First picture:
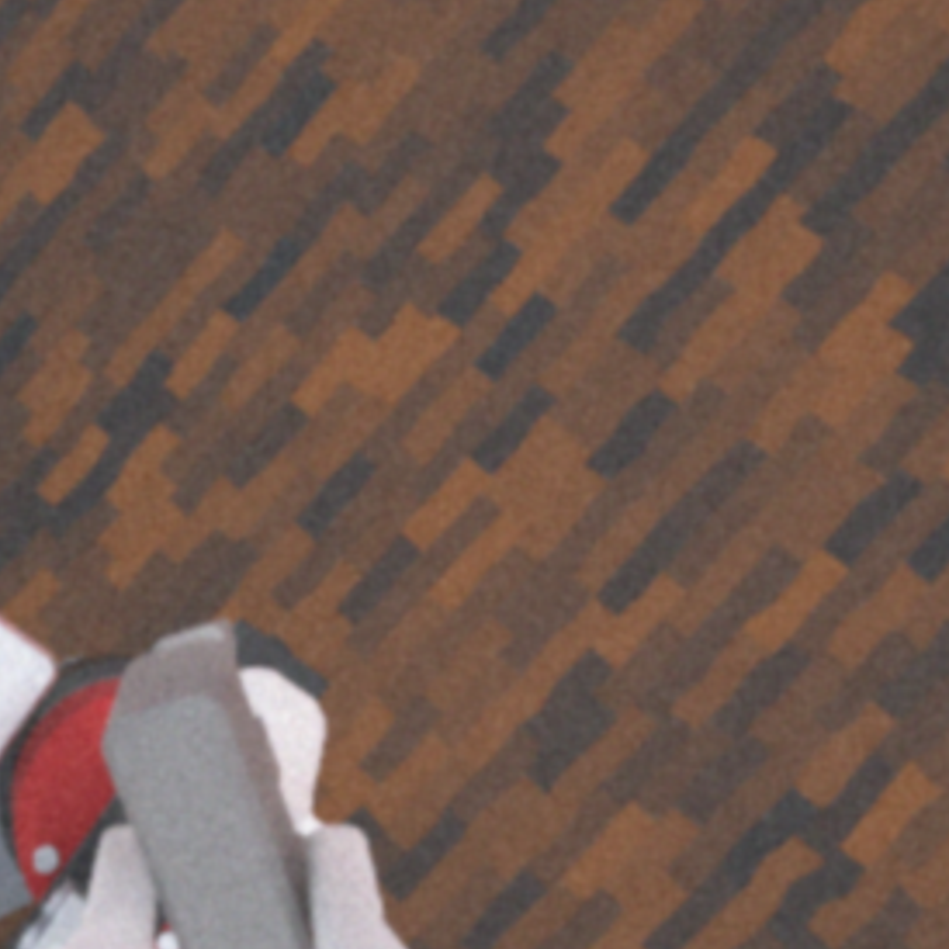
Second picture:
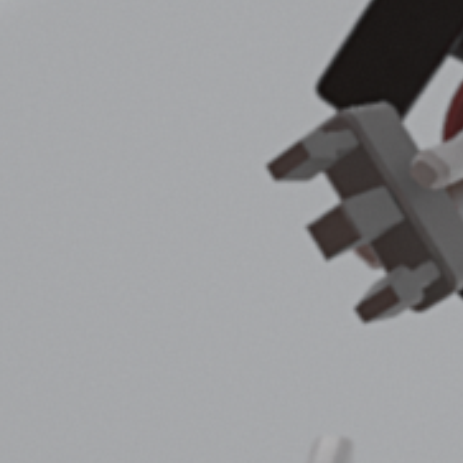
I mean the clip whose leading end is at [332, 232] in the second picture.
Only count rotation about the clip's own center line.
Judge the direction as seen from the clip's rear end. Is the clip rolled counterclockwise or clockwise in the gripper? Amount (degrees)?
counterclockwise, 19°
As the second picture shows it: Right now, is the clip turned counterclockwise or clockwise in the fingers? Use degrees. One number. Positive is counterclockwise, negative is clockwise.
-19
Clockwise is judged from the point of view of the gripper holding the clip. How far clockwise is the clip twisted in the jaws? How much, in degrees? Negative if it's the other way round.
-19
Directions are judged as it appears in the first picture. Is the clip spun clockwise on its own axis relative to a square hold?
no
